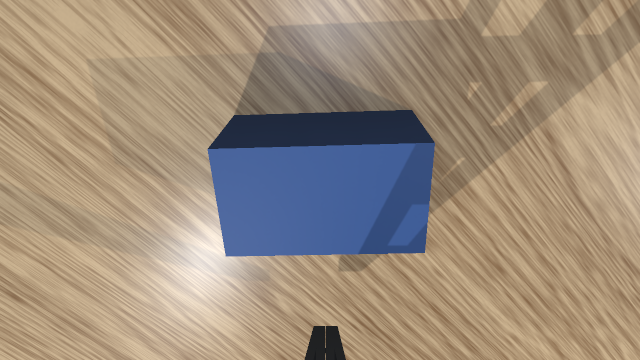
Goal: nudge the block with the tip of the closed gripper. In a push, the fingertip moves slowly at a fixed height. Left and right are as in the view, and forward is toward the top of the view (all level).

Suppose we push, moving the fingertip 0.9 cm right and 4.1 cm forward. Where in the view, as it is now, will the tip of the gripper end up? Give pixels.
(364, 209)

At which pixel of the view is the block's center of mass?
(323, 179)

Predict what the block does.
It slides, and turns counterclockwise by about 15° (seen from above).
